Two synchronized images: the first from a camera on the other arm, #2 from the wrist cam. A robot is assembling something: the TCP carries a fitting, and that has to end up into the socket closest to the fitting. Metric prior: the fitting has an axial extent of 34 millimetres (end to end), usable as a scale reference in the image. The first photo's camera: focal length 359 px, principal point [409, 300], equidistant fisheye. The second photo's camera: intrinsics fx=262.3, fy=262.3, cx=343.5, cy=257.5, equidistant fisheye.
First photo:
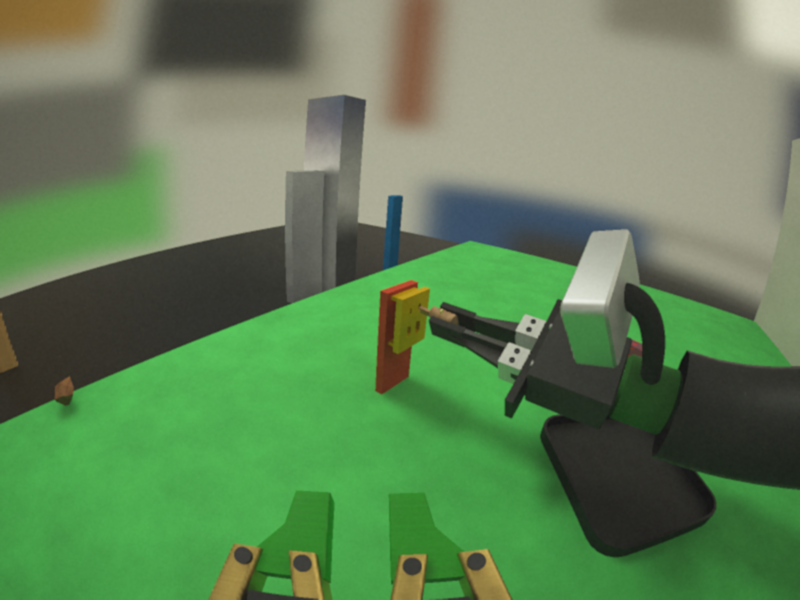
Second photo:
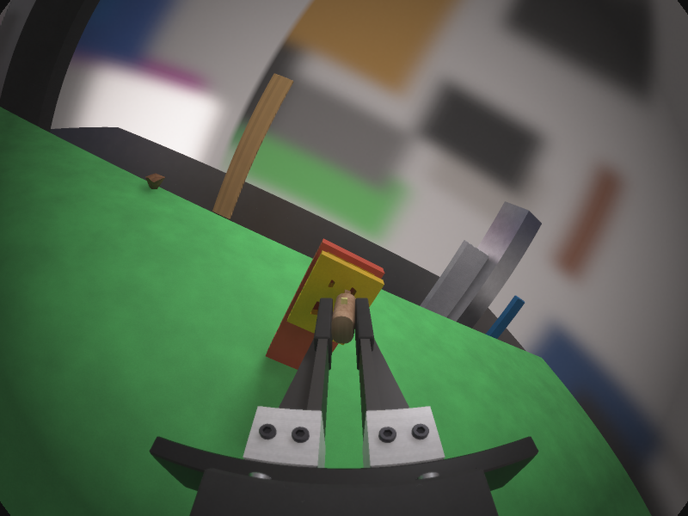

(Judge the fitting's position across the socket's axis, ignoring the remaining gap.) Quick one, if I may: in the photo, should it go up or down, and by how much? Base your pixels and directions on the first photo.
Up, 1 mm

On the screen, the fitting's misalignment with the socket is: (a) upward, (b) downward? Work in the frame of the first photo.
(b) downward

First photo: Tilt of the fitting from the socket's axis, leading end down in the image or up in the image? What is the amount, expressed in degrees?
2° up

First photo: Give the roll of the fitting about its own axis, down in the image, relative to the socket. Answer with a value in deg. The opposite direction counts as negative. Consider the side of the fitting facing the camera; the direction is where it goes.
28

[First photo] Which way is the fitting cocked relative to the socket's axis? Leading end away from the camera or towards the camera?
away

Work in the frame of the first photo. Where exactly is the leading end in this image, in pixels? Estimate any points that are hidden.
[420, 309]

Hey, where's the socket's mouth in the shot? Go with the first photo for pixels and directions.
[419, 306]

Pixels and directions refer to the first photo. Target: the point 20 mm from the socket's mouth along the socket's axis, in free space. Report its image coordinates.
[440, 314]

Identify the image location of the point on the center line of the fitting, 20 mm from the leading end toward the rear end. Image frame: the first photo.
[440, 317]

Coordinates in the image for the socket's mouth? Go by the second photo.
[351, 293]

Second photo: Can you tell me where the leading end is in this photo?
[347, 294]

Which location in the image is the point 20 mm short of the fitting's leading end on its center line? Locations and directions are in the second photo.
[344, 313]

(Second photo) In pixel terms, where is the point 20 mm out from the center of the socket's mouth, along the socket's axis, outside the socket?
[352, 313]

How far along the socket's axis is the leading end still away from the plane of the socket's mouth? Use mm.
3 mm

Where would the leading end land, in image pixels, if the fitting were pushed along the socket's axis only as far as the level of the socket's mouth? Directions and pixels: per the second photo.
[347, 292]

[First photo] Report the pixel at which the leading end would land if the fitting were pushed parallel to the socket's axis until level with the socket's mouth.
[418, 308]

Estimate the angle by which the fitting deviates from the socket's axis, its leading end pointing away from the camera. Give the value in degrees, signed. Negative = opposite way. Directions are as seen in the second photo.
2

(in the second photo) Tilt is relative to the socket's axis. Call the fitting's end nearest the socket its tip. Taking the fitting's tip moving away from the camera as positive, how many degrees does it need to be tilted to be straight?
-2°
